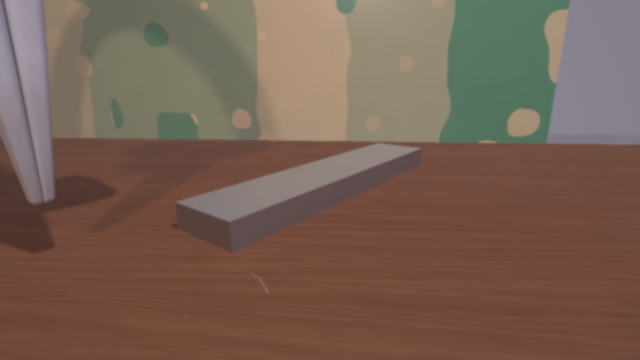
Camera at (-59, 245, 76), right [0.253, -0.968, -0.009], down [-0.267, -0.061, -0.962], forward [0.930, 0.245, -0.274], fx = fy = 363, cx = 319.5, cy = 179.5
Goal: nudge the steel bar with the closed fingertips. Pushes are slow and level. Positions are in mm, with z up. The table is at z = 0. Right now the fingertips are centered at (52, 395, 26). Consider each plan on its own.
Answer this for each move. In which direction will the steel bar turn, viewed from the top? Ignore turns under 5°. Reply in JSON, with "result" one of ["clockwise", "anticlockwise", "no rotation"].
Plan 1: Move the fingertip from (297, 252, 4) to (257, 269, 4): {"result": "no rotation"}
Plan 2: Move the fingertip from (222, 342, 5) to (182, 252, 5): {"result": "clockwise"}
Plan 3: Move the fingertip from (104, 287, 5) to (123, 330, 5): {"result": "clockwise"}
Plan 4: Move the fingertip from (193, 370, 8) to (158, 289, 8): {"result": "anticlockwise"}
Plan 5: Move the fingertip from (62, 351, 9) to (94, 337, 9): {"result": "no rotation"}
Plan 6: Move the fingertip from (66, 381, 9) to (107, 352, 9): {"result": "no rotation"}
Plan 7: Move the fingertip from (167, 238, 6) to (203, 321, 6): {"result": "anticlockwise"}
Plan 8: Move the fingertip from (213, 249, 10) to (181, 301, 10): {"result": "anticlockwise"}
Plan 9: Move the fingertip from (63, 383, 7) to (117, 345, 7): {"result": "no rotation"}
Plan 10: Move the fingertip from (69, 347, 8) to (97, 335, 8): {"result": "no rotation"}
